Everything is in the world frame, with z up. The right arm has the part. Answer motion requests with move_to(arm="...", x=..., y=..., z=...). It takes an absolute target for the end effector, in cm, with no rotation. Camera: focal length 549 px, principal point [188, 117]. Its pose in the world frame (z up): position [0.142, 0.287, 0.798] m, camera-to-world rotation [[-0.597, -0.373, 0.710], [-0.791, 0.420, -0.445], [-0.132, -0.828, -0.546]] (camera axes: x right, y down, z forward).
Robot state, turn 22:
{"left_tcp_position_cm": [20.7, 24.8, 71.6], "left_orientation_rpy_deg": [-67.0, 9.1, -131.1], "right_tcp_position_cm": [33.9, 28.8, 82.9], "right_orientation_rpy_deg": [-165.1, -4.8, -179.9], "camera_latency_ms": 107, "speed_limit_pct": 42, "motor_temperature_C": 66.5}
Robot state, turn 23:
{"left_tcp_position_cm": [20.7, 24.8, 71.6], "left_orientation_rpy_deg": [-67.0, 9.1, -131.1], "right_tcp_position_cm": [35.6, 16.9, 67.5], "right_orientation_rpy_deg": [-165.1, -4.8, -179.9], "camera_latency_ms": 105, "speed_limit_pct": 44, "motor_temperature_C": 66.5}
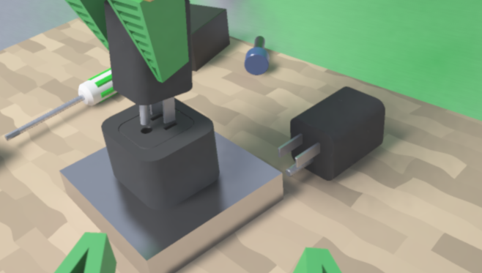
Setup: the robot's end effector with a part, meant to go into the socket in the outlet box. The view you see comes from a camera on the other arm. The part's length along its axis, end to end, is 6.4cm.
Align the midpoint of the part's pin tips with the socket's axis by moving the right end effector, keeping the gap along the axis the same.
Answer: move_to(arm="right", x=35.6, y=16.9, z=67.5)

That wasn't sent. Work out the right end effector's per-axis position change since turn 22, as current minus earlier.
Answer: [1.7, -11.9, -15.4]

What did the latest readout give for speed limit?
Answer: 44%
